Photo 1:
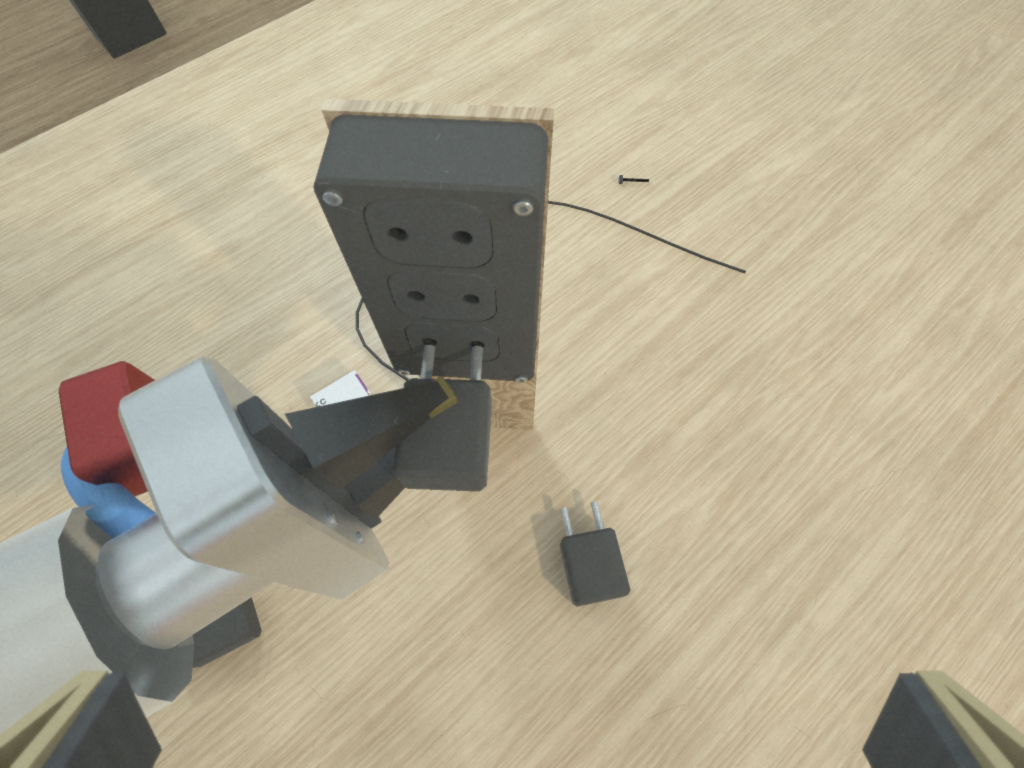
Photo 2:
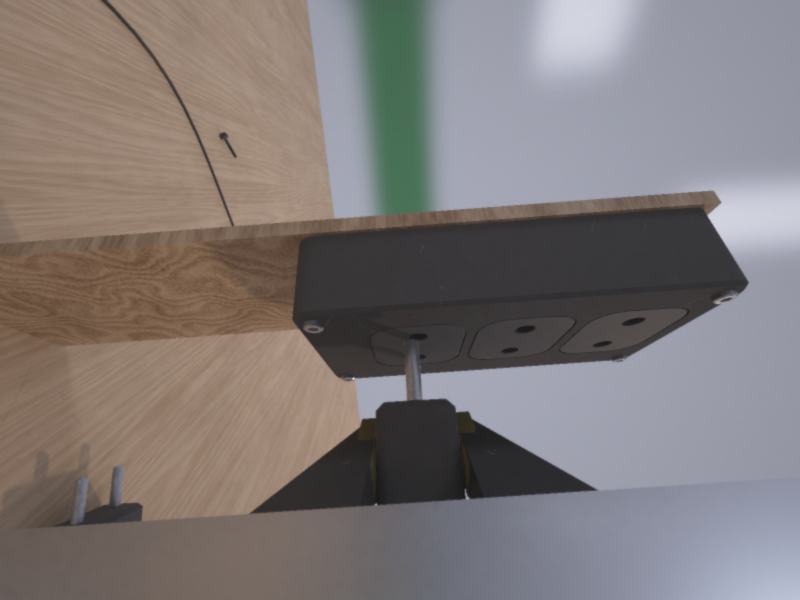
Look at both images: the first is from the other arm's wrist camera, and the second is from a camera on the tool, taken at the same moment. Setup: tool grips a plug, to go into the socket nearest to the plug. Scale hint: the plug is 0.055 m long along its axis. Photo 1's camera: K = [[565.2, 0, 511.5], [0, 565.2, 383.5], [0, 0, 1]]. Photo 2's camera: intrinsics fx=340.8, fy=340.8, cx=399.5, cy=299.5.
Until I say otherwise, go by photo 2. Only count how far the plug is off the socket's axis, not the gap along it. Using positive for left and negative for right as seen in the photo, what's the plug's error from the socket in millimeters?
+2 mm

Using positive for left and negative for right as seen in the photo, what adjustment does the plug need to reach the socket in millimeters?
-2 mm

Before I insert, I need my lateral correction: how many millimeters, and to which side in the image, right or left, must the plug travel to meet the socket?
2 mm, right

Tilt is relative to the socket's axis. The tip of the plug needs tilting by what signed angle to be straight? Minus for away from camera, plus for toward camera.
-1.8°
